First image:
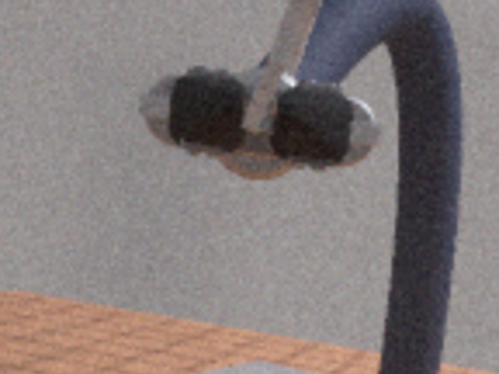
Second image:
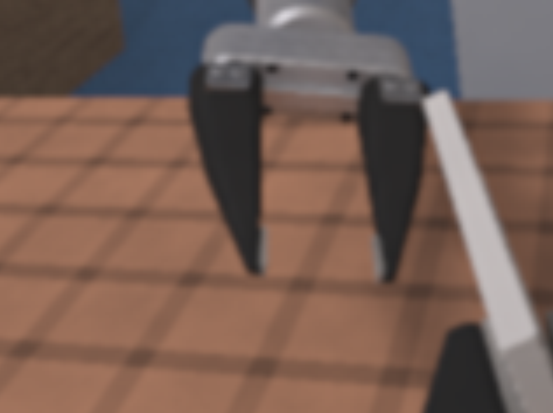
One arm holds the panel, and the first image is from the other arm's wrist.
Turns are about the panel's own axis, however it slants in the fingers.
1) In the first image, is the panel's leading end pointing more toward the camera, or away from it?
Toward
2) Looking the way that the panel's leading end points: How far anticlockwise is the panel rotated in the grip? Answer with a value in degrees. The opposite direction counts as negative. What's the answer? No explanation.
17
